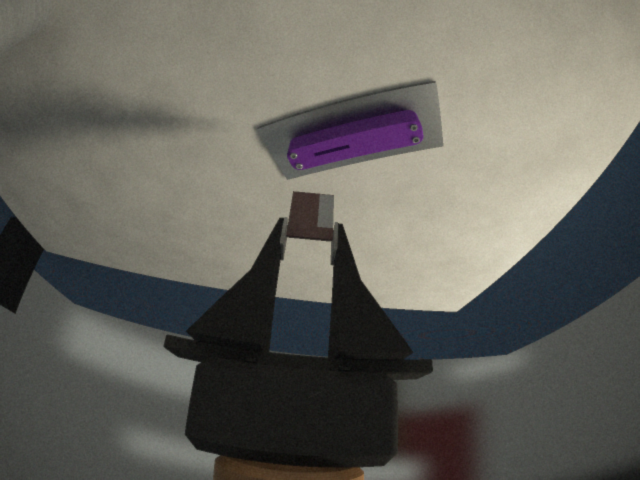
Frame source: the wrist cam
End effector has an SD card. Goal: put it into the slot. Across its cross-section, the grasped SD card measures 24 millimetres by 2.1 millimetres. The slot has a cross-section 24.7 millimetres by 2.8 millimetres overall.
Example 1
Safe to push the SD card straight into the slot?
Not yet. Roll the SD card 25° anticlockwise, as seen from its back end. Move the SD card 8.8 mm to the right and 6.0 mm toward the viewer. Then slide it straight in.

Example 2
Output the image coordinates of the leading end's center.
(313, 194)

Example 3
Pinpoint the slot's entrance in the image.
(331, 150)

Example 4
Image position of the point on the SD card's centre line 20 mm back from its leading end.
(311, 220)

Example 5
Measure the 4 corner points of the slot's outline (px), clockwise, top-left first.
(313, 153), (348, 144), (349, 147), (314, 156)

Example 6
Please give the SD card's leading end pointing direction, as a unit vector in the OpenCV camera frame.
[0.05, -0.82, 0.57]

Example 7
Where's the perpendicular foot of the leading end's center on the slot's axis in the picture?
(329, 187)

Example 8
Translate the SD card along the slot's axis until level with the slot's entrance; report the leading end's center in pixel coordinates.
(317, 156)

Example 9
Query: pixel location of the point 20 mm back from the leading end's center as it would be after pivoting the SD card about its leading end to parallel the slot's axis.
(310, 220)
